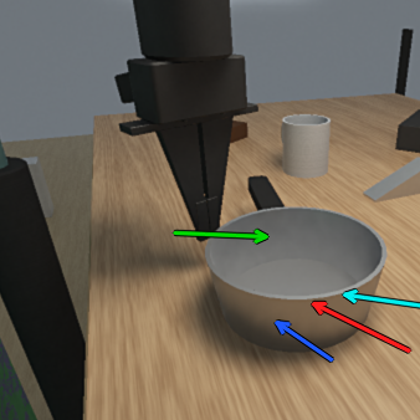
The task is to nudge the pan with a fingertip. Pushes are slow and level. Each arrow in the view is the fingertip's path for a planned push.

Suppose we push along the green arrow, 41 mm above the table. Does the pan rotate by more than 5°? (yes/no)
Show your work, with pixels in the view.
The push goes from [175, 232] to [266, 236].
In the view, it goes mostly right.
The center of mass is at [293, 275]. Projected to the push's height, it's at [293, 253].
The push's line passes above the center of mass.
Pushing right, above the center of mass, turns it clockwise.
Answer: yes
